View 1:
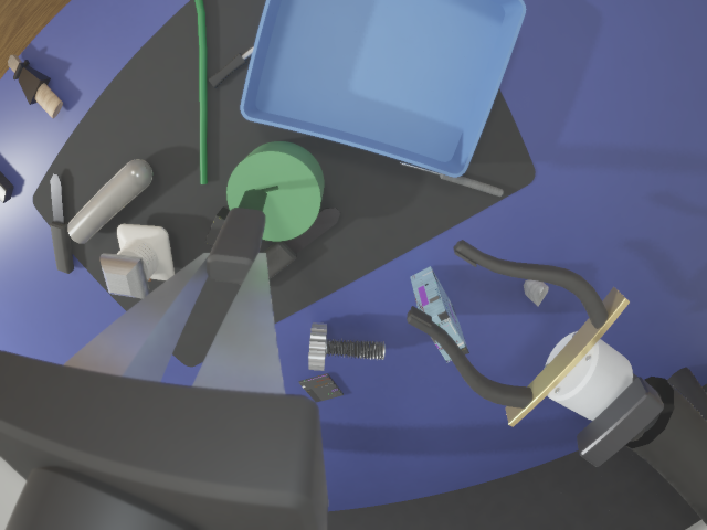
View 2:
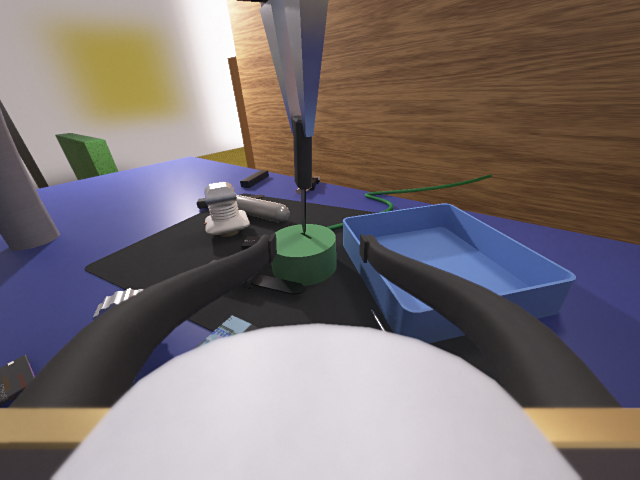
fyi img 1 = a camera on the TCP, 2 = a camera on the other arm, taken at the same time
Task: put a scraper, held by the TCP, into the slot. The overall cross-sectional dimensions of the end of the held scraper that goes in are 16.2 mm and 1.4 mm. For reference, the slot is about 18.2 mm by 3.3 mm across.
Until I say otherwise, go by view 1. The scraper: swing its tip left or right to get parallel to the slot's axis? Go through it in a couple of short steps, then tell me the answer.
Tip at [257, 189]
50 mm back along its center line: [248, 214]
If it were straight, that would be at [238, 217]
The difference has a component of 10.0 px right
At about 1.53 px/mm, that's 10.0 / 1.53 = 6.5 mm
Its back end leans asin(6.5 / 50) = 7° that way, so its tip points left
So: right
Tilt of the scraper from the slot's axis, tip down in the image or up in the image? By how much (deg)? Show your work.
Tip at [257, 189]
50 mm back along its center line: [248, 214]
If it were straight, that would be at [238, 217]
The difference has a component of 1.8 px up in the image
At about 1.49 px/mm, that's 1.8 / 1.49 = 1.2 mm
Its back end leans asin(1.2 / 50) = 1° that way, so its tip points down in the image
So: down, 1°
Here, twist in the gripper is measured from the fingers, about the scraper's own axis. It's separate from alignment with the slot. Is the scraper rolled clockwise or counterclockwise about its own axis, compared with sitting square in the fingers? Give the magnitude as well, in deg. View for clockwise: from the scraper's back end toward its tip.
clockwise, 11°
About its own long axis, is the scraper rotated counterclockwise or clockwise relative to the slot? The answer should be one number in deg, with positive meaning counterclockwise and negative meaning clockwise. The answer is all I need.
-23
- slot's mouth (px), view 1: [267, 190]
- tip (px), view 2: [303, 232]
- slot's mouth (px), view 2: [306, 235]
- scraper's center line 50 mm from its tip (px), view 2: [303, 191]
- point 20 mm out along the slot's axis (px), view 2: [304, 219]
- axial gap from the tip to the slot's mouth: 0.5 mm
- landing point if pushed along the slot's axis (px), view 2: [303, 233]
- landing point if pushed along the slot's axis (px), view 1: [257, 189]
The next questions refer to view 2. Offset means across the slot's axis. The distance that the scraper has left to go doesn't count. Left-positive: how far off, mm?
2.2 mm
